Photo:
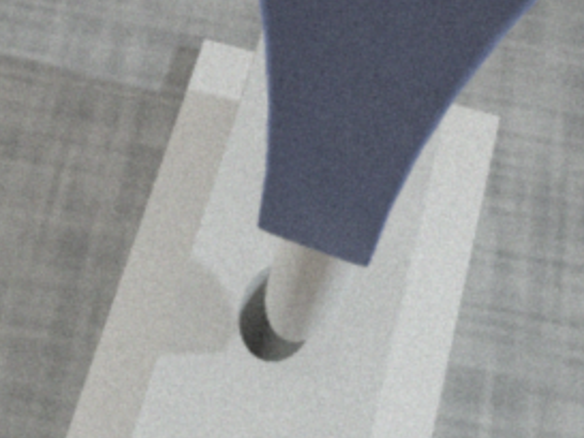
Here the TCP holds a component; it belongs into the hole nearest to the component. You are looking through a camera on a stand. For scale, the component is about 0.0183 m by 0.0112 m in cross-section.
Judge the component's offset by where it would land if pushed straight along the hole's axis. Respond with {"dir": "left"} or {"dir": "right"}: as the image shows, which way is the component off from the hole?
{"dir": "right"}
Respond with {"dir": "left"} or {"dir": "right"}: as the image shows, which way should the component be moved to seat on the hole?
{"dir": "left"}
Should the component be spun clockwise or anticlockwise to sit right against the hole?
anticlockwise
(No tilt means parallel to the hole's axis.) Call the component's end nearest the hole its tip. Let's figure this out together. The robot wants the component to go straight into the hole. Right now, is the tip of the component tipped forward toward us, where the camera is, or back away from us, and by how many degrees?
Back away from us, 19 degrees.
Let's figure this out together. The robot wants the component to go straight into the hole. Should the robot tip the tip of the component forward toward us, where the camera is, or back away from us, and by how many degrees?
Forward toward us, 19 degrees.
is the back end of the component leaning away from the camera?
no
